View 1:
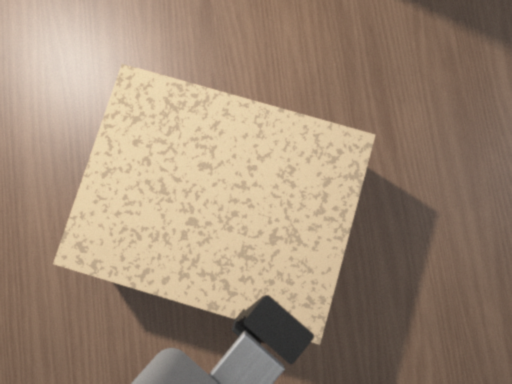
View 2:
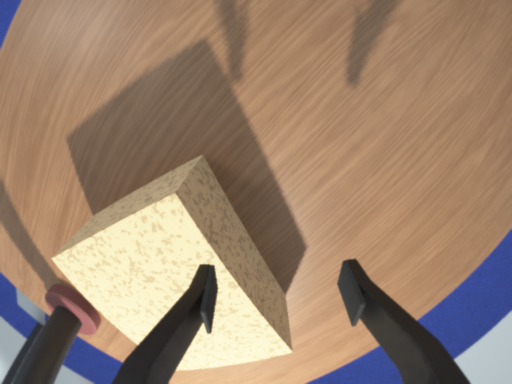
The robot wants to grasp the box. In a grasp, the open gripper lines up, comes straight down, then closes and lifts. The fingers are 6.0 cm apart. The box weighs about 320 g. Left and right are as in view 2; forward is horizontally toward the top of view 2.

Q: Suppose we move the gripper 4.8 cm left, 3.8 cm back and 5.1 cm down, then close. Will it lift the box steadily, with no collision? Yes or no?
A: No

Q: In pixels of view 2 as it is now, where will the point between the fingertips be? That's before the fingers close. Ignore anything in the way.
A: (206, 264)
